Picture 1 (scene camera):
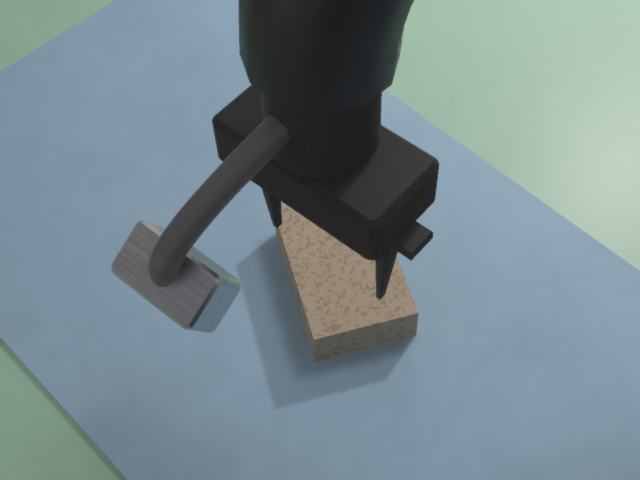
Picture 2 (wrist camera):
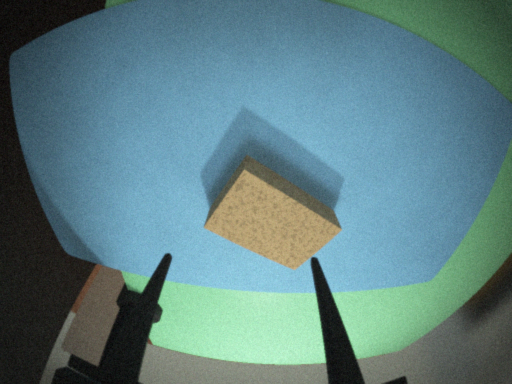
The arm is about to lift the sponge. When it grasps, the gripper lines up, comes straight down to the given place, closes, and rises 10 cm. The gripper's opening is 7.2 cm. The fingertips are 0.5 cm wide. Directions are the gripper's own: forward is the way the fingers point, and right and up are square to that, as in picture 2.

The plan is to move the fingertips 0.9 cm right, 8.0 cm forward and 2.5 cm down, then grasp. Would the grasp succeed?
No
